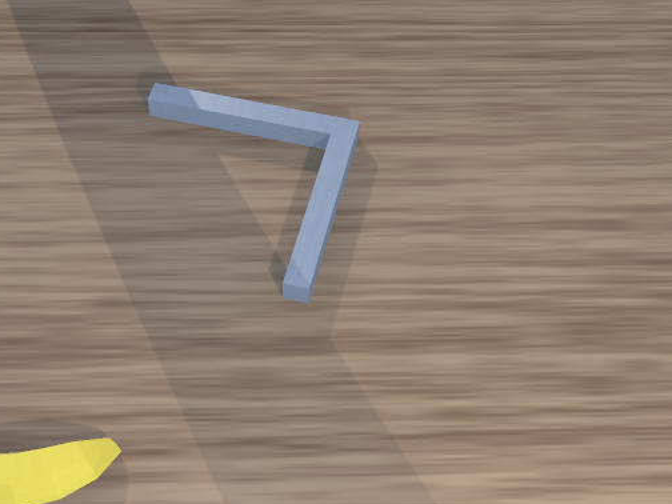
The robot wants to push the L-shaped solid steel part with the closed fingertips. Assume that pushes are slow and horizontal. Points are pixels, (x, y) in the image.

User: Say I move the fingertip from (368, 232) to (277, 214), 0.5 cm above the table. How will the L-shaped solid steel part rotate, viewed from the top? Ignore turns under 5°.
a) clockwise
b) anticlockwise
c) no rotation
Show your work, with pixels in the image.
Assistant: In the image, it goes mostly left.
The center of mass is at (283, 162).
The push's line passes below the center of mass.
Pushing left, below the center of mass, turns it clockwise.
Answer: a
